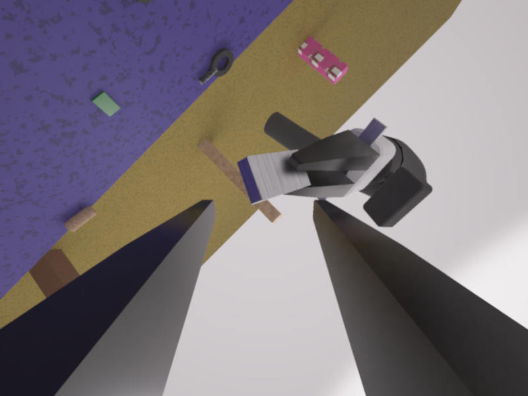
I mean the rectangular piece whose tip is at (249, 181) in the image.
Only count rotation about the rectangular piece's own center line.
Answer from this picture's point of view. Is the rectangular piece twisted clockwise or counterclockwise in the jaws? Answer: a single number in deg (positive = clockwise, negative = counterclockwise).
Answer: +30
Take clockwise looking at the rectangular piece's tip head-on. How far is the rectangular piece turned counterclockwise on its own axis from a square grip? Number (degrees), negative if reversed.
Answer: -30
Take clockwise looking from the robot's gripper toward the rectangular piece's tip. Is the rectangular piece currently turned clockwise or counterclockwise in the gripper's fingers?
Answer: counterclockwise
